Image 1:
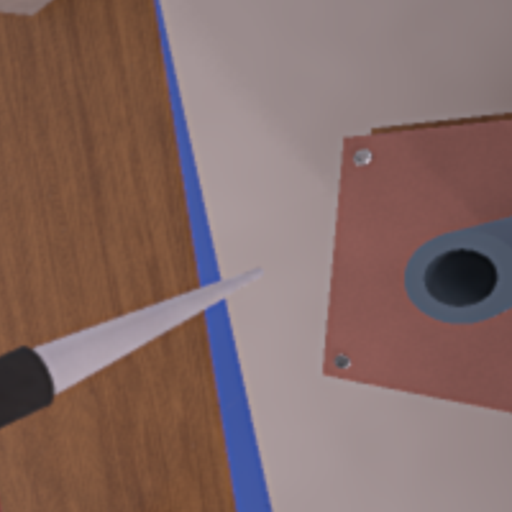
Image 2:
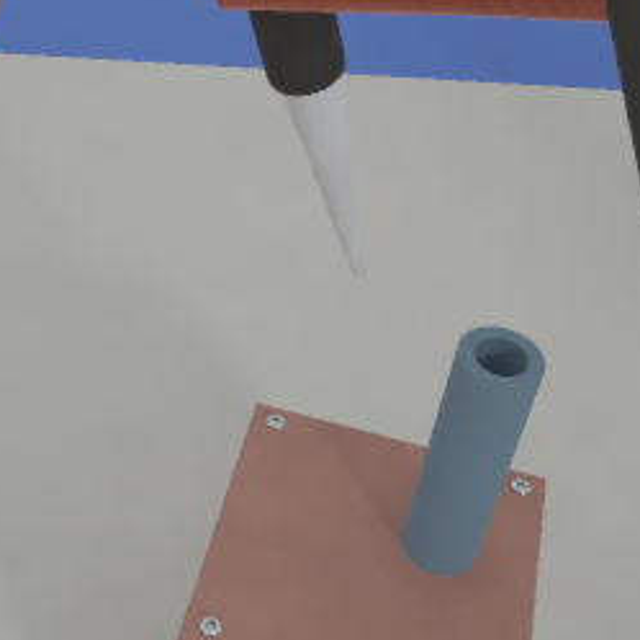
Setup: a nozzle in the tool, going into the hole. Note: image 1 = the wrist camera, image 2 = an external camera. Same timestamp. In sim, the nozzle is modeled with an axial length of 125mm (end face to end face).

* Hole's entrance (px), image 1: (459, 278)
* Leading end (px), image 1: (260, 271)
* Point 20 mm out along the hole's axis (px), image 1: (405, 297)
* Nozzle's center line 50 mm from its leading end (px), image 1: (39, 373)
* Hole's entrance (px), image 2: (501, 356)
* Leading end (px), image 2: (358, 273)
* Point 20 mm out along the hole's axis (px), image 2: (529, 272)
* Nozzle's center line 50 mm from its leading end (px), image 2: (306, 70)
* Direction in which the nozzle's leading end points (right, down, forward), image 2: [0.27, 0.60, 0.75]
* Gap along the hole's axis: 11 mm
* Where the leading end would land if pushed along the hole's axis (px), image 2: (348, 316)
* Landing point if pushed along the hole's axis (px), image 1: (289, 264)
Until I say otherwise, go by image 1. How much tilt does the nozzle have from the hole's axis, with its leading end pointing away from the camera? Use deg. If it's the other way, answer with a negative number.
-20
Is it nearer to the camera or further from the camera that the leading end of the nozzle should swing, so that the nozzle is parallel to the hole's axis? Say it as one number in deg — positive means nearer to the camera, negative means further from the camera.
-20
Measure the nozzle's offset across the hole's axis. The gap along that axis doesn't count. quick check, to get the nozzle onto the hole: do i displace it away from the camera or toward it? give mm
toward the camera, 26 mm
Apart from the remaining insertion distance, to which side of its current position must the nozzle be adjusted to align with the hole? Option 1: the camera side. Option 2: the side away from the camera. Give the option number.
1
